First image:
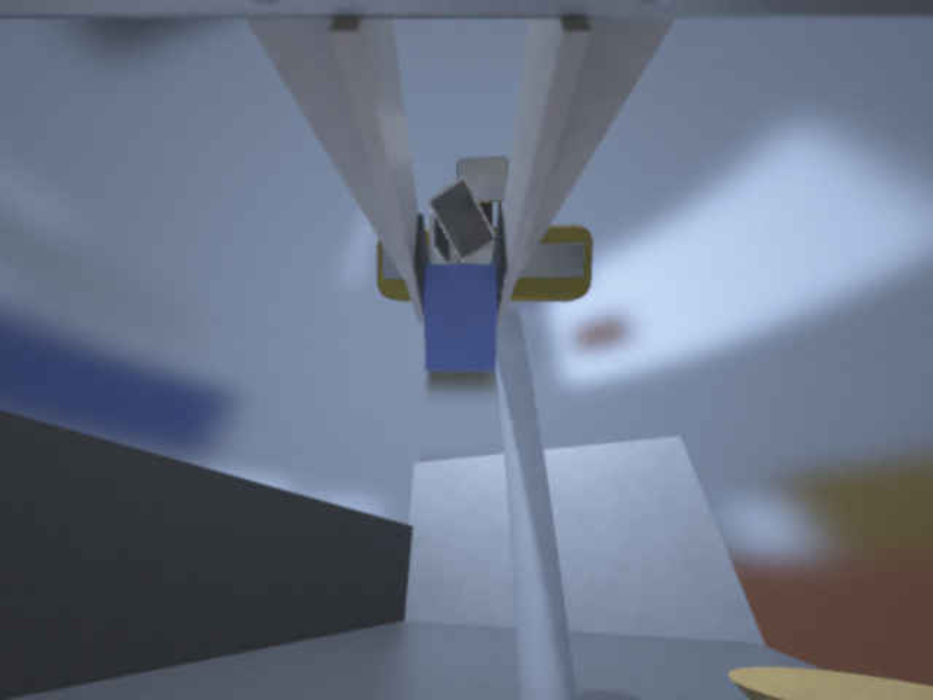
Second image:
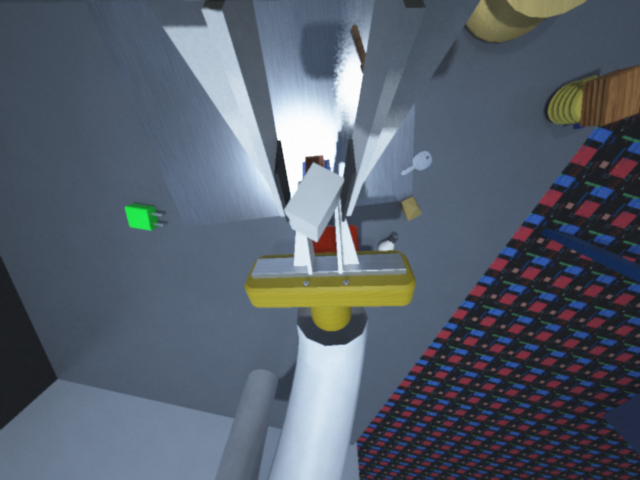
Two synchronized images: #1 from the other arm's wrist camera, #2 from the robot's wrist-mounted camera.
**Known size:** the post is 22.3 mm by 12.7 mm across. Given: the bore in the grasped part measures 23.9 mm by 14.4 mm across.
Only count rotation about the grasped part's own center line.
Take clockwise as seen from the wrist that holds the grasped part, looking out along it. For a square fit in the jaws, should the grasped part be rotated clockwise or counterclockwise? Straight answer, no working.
counterclockwise

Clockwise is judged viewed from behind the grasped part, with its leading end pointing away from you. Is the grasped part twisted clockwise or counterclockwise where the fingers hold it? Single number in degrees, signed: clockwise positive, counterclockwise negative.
29

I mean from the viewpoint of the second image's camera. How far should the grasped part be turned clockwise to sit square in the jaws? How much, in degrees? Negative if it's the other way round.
-29

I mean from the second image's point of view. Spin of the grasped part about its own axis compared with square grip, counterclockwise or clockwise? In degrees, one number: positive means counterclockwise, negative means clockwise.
-29
